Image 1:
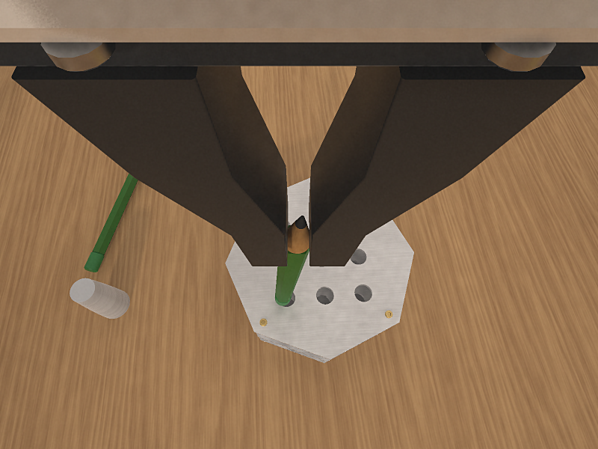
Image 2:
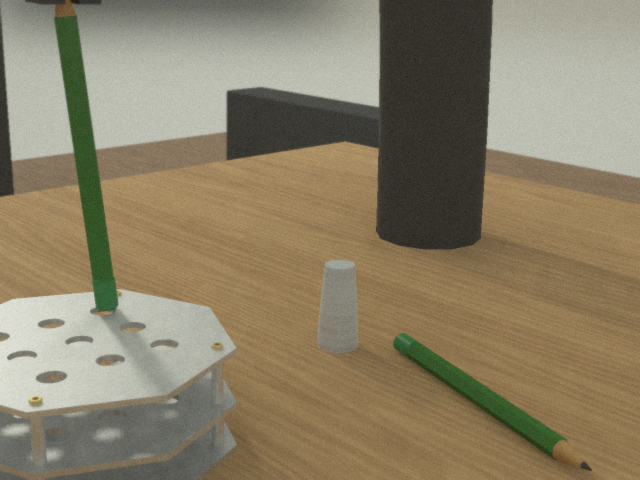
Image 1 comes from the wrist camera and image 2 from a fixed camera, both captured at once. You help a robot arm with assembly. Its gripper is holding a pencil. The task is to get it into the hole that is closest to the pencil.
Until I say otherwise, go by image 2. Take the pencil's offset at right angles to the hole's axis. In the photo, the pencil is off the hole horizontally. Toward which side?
The right side
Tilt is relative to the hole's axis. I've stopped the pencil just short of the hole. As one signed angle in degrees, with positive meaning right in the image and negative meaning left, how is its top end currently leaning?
-5°
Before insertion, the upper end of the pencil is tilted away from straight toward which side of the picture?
Left
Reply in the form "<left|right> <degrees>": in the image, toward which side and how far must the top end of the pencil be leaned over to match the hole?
right 5
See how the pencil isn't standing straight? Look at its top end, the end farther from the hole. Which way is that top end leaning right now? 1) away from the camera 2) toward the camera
1
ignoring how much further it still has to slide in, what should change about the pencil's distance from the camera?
make it closer
